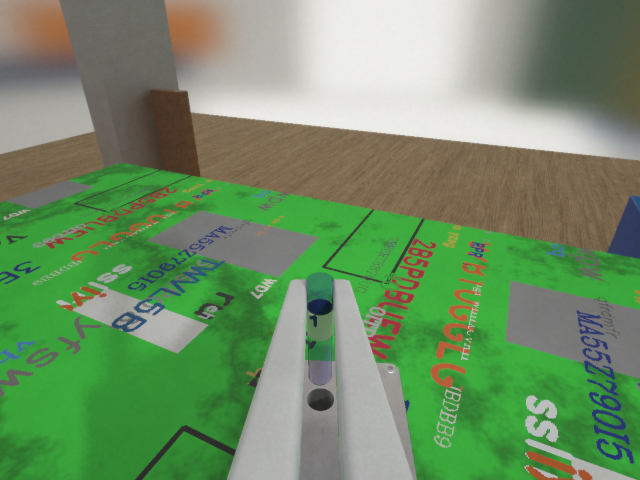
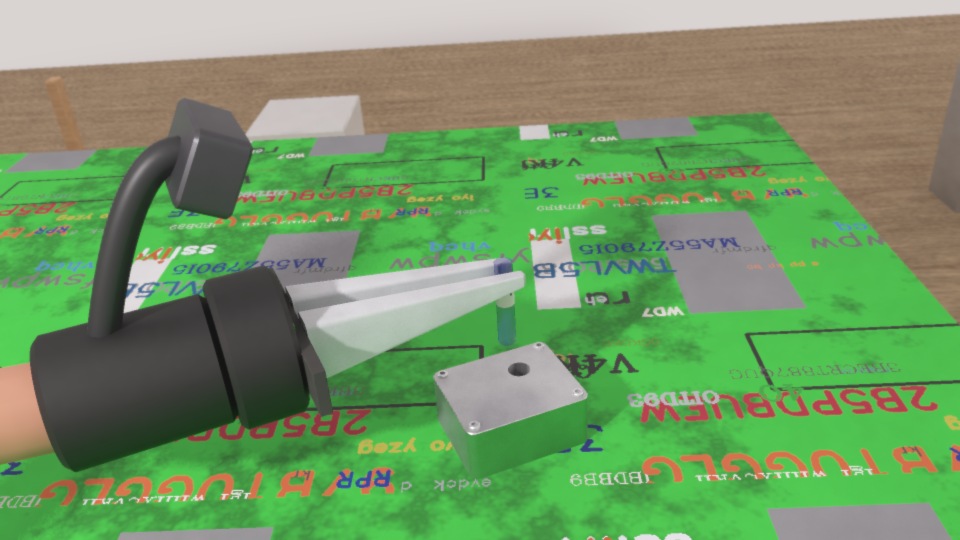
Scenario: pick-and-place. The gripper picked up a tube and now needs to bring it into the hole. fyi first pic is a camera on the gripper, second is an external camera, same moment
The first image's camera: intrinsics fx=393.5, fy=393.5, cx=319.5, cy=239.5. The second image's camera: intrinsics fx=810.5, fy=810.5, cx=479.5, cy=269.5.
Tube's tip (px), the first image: [319, 377]
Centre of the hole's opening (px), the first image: [320, 399]
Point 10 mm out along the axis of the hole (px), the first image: [320, 384]
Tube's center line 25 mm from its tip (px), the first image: [319, 333]
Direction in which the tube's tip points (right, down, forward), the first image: [0.00, 0.88, 0.48]
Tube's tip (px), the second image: [507, 341]
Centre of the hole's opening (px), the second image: [519, 369]
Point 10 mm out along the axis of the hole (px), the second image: [518, 355]
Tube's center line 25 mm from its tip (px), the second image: [505, 304]
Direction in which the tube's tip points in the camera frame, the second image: [0.06, 0.86, 0.50]
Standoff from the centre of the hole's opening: 2.21 cm
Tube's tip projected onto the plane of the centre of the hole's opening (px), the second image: [509, 372]
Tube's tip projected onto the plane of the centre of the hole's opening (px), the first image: [319, 410]
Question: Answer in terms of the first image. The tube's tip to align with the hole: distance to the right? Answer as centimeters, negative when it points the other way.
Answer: 0.03
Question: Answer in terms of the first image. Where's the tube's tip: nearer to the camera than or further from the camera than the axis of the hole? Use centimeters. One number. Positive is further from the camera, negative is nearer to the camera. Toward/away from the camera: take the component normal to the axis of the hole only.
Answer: -0.65
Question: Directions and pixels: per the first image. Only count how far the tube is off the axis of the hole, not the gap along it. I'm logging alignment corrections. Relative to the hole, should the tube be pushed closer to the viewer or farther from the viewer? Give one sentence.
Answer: It should be pushed farther from the viewer.
